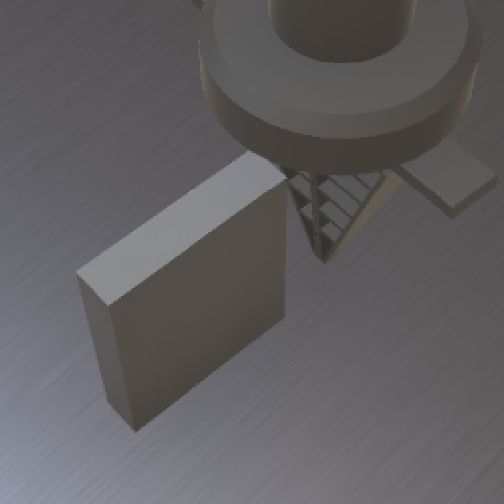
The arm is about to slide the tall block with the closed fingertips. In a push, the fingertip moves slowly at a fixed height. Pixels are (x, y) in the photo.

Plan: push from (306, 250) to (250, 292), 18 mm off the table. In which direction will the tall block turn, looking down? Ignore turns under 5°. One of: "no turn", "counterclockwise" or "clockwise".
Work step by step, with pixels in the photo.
In the photo, it goes mostly left.
The center of mass is at (191, 297). Projected to the push's height, it's at (194, 333).
The push's line passes through the center of mass.
Pushing left, through the center of mass, slides it with almost no turn.
Answer: no turn
